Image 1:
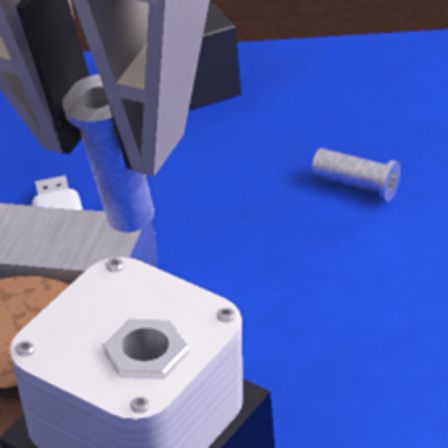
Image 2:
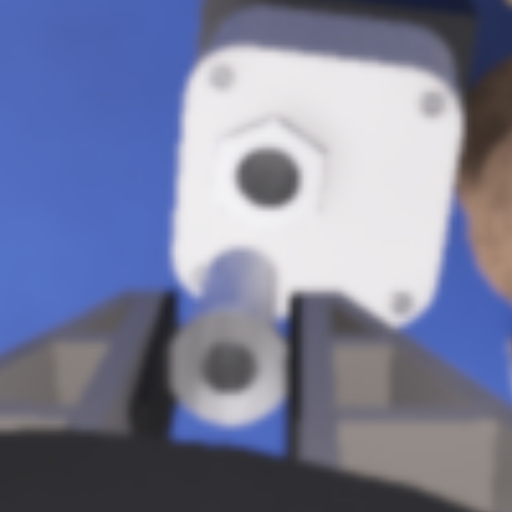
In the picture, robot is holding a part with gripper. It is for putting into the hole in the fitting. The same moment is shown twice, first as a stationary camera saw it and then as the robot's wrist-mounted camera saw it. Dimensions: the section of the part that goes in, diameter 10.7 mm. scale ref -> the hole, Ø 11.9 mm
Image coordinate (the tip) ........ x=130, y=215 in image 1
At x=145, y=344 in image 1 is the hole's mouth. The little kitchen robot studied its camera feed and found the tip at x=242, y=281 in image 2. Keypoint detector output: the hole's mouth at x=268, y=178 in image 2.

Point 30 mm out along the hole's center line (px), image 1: x=135, y=247
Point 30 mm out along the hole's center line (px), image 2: x=247, y=253
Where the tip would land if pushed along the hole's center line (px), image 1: x=144, y=343
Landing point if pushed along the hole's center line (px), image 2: x=270, y=178
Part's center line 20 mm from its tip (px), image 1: x=110, y=142
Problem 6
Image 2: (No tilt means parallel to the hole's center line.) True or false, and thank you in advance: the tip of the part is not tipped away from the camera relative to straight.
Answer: False
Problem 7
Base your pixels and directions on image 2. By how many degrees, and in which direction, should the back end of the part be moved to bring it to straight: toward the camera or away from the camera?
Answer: 8°, away from the camera
